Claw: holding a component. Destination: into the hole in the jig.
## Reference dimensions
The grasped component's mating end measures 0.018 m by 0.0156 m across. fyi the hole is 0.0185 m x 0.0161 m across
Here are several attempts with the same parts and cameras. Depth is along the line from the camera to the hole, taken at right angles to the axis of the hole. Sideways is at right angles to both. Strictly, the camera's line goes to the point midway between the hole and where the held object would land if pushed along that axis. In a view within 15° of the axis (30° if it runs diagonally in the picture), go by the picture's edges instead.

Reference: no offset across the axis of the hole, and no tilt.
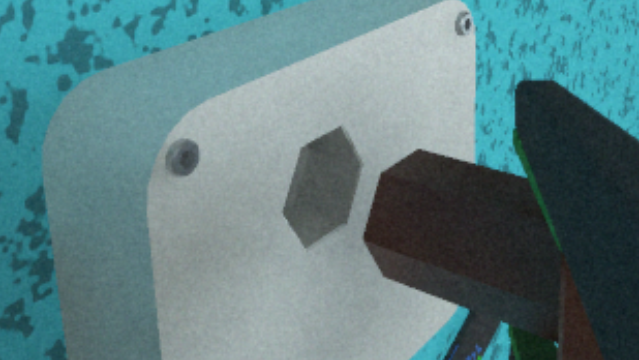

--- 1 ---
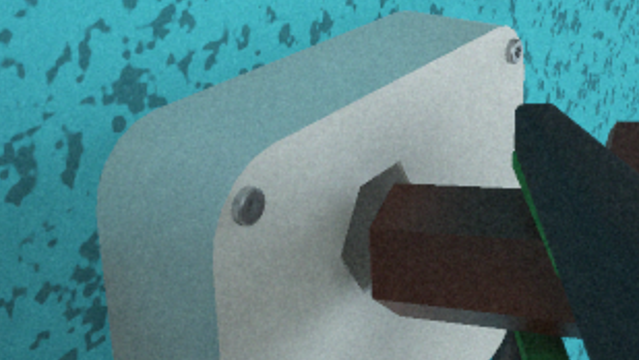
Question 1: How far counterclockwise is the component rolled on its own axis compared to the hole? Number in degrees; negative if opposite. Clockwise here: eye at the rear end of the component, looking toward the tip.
15.5

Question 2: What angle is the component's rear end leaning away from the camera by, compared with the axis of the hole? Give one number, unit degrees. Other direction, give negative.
3.2

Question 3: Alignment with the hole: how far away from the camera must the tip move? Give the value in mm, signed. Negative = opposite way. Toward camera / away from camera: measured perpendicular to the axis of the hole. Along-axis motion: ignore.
2.8
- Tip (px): (395, 249)
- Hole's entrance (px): (381, 226)
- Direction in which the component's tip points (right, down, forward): [-0.89, 0.05, 0.46]

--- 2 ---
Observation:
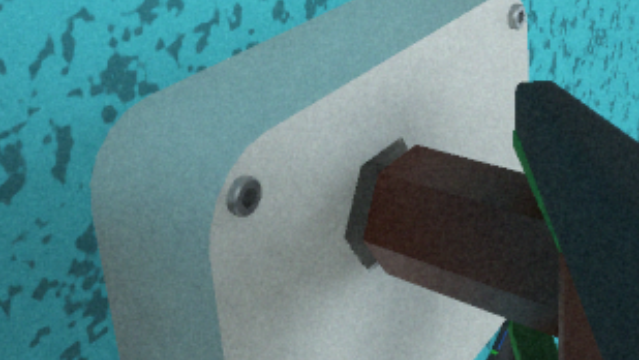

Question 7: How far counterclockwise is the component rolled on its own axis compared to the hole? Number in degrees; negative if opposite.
0.0

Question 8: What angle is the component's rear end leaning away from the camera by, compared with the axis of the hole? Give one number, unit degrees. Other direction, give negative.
0.0

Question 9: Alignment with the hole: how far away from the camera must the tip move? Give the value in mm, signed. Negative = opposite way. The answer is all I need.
-0.1
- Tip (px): (398, 207)
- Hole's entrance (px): (385, 204)
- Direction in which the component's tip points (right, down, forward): [-0.81, -0.13, 0.57]

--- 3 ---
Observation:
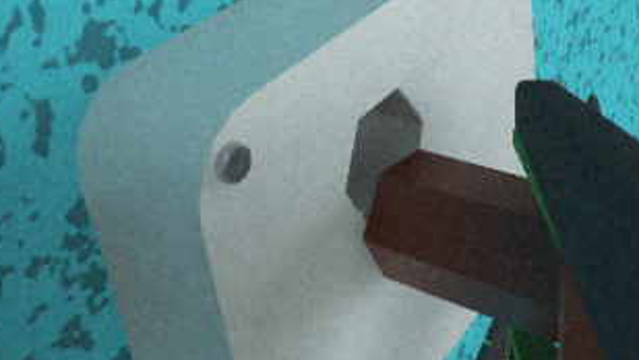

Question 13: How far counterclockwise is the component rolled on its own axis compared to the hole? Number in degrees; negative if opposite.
-9.7

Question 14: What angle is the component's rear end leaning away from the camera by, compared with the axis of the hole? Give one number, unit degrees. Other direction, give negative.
0.0

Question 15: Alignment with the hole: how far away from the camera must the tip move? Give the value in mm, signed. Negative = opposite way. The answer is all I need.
-6.0
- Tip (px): (399, 211)
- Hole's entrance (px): (386, 156)
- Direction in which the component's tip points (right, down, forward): [-0.81, -0.13, 0.57]

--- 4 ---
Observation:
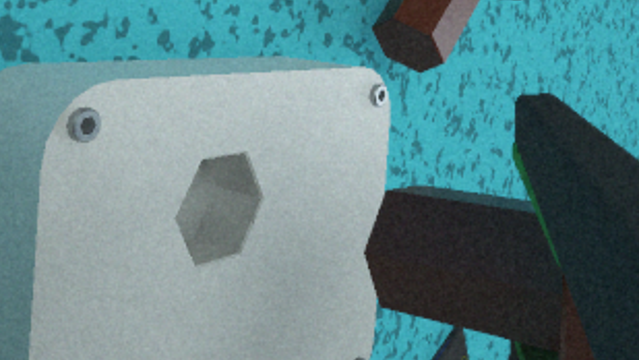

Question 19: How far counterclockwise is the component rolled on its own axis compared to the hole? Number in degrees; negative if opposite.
-3.8

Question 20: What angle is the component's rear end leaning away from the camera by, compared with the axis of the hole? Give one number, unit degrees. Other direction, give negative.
-1.3

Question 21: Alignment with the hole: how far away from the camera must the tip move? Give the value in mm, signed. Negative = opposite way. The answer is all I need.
-4.8
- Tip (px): (399, 243)
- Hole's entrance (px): (222, 208)
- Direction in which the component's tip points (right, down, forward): [-0.82, -0.01, 0.58]

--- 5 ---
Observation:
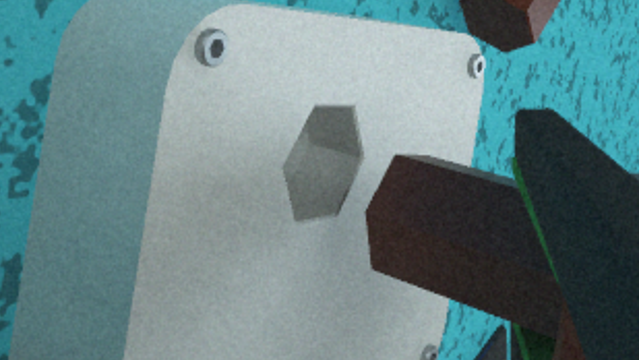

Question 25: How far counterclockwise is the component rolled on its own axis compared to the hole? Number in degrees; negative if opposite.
-4.4

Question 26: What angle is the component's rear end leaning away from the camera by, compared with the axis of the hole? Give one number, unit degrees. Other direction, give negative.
1.2

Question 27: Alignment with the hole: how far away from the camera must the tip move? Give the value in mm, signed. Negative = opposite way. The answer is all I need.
-4.3
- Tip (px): (398, 209)
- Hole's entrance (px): (326, 162)
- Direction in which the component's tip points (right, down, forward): [-0.82, -0.14, 0.55]

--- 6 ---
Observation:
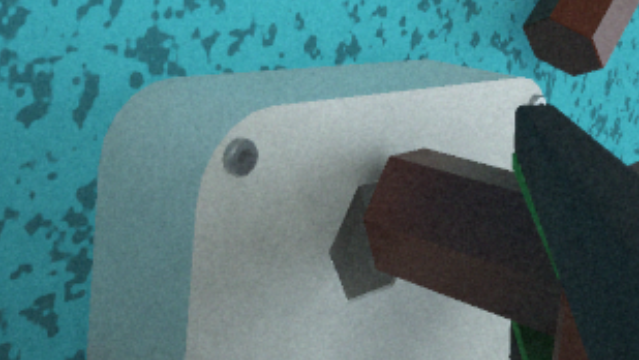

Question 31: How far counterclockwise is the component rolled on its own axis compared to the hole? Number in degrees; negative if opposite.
-1.7

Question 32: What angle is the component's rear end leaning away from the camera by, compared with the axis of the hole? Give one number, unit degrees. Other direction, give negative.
6.3
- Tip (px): (398, 206)
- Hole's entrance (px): (376, 237)
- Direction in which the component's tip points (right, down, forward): [-0.81, -0.13, 0.57]
